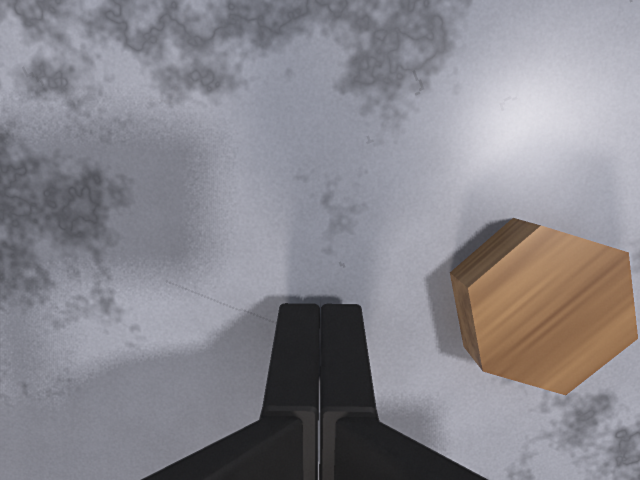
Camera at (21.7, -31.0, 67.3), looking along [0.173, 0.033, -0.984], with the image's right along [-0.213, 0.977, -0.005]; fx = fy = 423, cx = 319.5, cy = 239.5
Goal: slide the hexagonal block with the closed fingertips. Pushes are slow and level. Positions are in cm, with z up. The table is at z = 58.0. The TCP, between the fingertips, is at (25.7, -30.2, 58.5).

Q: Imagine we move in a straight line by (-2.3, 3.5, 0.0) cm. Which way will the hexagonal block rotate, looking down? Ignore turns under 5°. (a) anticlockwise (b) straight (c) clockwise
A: c
